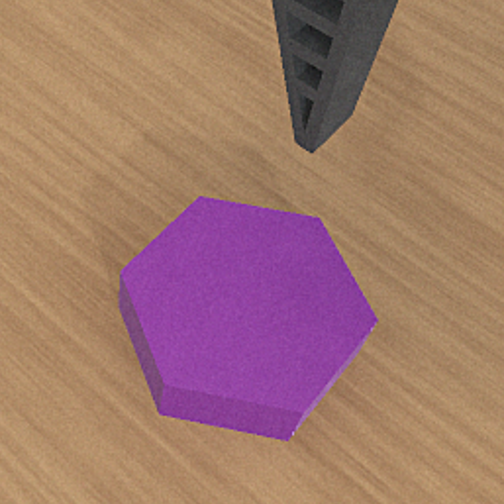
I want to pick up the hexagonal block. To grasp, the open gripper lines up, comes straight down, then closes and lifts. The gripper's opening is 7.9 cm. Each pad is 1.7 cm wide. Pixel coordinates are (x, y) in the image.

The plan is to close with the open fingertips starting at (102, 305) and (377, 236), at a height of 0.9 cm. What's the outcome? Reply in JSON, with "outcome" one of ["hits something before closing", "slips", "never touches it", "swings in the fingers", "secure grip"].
{"outcome": "secure grip"}
